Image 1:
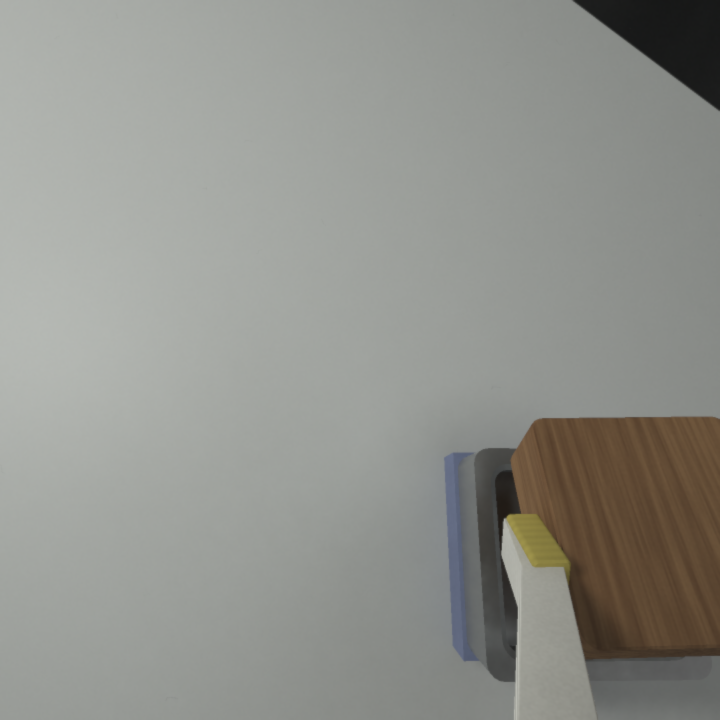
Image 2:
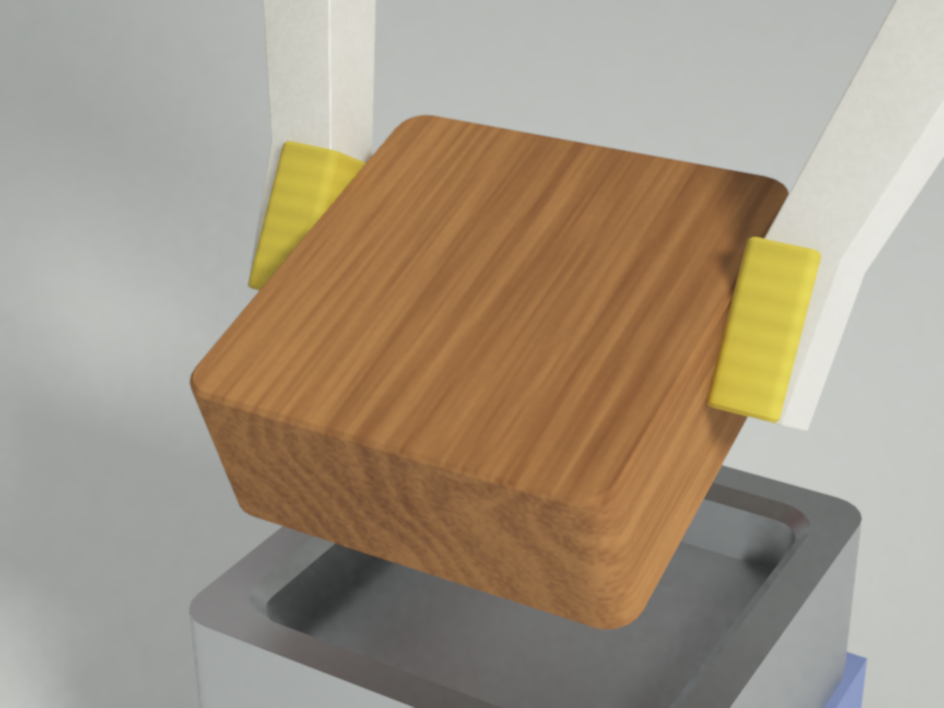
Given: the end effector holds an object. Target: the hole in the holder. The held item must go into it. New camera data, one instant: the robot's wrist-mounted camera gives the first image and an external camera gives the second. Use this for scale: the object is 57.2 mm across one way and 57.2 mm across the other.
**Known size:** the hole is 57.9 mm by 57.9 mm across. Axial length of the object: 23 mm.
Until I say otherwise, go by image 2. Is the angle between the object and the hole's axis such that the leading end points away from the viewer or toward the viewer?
Away
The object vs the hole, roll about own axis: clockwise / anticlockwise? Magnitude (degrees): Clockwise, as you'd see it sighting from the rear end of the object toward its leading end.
1 deg anticlockwise
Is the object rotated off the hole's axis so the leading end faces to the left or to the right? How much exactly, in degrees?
9 deg right
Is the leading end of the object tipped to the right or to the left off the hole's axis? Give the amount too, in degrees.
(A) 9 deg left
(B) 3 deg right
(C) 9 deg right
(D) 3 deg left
C
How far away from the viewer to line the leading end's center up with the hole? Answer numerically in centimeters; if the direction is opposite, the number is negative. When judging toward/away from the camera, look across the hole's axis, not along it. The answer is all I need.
0.61
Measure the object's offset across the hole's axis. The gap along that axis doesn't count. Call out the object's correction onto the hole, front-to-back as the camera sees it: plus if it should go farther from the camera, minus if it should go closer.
+6.1 mm
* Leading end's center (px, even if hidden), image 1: (624, 542)
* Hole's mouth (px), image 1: (587, 557)
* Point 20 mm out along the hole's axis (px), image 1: (617, 563)
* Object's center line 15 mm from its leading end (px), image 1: (650, 526)
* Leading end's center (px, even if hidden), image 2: (521, 409)
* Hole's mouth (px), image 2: (538, 558)
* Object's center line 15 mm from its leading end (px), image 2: (502, 327)
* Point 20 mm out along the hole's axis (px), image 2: (539, 436)
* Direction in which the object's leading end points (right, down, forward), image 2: [0.17, 0.71, 0.68]
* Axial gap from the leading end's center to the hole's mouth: 2.75 cm
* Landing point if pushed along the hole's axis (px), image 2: (520, 582)
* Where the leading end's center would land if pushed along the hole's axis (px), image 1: (582, 536)
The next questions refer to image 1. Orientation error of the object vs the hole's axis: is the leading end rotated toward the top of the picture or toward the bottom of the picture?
Down
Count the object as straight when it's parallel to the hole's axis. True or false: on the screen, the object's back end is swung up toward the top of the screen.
True
